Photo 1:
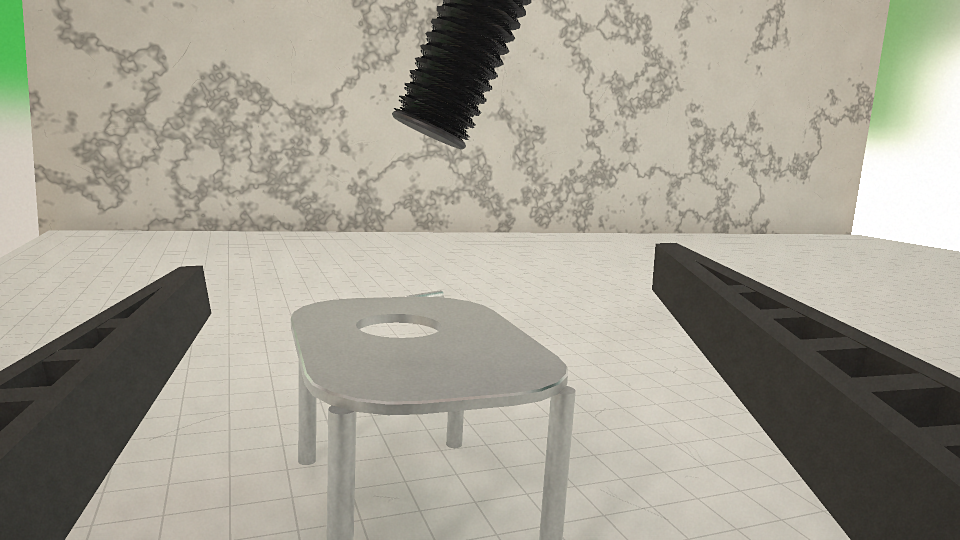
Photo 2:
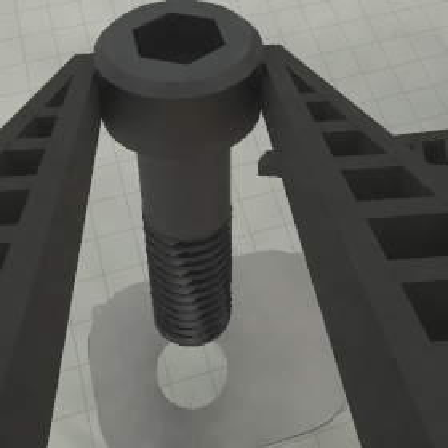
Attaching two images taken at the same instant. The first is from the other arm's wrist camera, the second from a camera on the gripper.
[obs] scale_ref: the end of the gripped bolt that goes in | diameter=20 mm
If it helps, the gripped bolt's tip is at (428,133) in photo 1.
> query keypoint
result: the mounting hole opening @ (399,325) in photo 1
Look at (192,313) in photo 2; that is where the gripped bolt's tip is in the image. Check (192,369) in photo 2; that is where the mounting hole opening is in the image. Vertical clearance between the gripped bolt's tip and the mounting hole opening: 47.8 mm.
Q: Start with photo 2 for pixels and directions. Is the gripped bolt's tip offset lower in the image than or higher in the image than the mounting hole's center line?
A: Higher
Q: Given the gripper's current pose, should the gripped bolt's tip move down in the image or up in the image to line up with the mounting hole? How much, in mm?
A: Down, 5 mm
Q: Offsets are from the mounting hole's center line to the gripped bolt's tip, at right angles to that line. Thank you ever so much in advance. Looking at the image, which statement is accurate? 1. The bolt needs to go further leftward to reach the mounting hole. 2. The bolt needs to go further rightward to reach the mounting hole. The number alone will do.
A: 2
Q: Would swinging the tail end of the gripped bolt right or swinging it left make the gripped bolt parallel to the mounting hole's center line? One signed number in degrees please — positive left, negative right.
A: -4
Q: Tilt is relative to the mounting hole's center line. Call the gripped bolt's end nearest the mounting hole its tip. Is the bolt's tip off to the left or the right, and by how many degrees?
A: The right, 4°
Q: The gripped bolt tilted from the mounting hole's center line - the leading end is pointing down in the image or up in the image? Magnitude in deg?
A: Down, 21 degrees
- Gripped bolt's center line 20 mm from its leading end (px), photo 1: (462,55)
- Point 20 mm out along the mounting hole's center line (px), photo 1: (401,246)
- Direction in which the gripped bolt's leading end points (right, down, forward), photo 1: [-0.41, 0.91, 0.08]
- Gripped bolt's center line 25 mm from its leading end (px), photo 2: (189,247)
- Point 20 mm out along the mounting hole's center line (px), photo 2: (193,356)
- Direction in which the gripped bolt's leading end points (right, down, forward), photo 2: [0.00, 0.81, 0.58]
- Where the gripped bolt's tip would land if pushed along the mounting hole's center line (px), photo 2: (189,351)
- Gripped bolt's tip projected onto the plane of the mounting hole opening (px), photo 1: (420,324)
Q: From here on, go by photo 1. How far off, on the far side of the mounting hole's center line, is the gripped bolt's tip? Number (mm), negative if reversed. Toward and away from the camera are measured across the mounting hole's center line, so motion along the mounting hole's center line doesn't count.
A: 1
